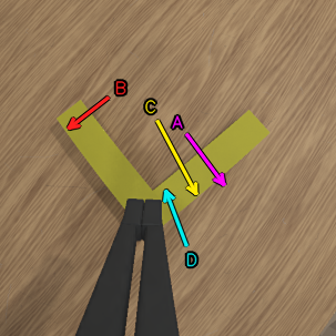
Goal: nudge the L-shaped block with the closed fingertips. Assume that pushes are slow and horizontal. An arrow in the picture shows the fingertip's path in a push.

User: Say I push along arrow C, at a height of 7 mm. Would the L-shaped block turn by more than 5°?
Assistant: Yes

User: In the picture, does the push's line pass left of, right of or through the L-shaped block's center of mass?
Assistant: Right of it

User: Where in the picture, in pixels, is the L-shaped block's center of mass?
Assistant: (158, 166)

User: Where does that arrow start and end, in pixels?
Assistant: From (157, 121) to (196, 193)
